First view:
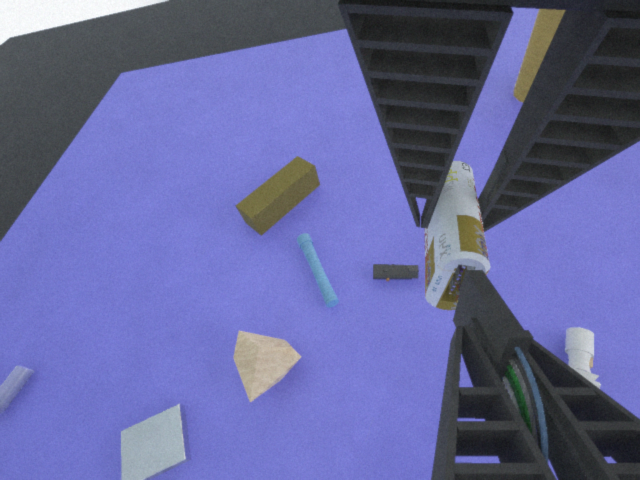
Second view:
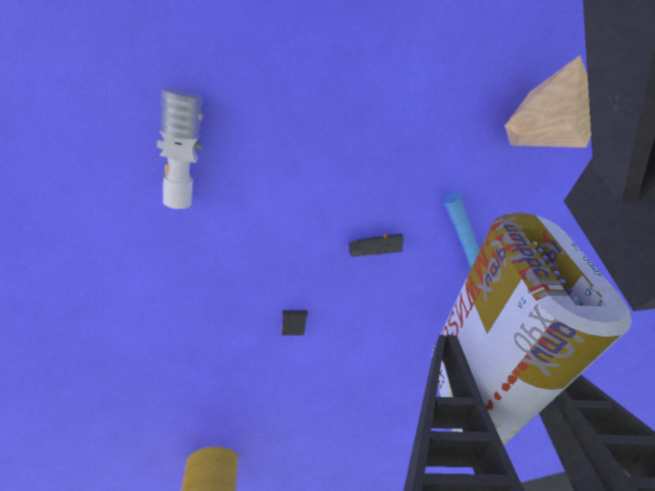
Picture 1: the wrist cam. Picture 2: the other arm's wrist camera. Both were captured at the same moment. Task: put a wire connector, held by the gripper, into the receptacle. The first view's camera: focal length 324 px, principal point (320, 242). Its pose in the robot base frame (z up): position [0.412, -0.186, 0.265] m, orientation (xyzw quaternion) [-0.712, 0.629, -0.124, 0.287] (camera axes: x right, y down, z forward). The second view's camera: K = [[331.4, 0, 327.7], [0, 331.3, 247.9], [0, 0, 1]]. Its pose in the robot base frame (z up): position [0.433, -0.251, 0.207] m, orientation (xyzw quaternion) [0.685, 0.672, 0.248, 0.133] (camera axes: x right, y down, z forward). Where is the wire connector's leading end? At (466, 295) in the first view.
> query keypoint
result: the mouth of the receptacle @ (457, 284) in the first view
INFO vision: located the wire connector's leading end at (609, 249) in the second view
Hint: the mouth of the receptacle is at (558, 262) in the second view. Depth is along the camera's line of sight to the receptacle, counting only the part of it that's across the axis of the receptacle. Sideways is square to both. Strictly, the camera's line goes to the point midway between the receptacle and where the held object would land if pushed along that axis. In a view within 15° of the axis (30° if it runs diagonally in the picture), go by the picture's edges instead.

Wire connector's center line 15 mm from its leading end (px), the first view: (489, 336)
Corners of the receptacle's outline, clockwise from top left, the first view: (458, 264), (476, 266), (455, 302), (440, 300)
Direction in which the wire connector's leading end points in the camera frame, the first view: [0.00, -0.53, 0.85]
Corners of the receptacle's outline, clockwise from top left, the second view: (519, 227), (544, 228), (607, 306), (575, 305)
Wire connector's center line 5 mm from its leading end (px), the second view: (630, 228)
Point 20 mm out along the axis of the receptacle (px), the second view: (632, 154)
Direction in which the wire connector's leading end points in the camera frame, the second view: [0.14, 0.55, 0.82]
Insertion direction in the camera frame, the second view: [-0.05, 0.76, 0.65]
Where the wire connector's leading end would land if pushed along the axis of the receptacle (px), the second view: (577, 288)
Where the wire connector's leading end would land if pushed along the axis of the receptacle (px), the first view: (463, 272)
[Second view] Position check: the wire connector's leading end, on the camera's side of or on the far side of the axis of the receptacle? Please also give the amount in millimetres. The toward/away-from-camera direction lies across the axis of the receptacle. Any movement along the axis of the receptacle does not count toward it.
4.3 mm to the camera's side
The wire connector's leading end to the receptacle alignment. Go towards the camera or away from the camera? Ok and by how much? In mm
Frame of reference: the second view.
4.3 mm away
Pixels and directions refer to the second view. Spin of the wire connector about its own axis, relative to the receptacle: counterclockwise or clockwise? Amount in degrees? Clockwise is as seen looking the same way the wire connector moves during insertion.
3 deg counterclockwise
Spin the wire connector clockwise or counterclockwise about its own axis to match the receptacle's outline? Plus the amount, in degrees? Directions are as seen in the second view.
3 deg clockwise
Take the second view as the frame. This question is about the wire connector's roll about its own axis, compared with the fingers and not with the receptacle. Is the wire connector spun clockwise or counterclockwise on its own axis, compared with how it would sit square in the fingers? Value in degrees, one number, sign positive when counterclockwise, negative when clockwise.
3
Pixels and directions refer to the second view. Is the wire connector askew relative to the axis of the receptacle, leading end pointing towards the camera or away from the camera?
Away
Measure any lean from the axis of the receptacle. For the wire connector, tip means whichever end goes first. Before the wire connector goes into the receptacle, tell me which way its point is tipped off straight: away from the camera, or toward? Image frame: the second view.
Away
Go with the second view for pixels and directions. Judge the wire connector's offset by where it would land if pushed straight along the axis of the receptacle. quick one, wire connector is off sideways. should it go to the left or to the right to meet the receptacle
to the left
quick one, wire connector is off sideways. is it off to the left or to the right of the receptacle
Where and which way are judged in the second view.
to the right
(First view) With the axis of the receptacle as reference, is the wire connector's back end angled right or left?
Right
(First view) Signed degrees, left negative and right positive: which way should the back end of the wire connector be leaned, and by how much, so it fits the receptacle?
-16°
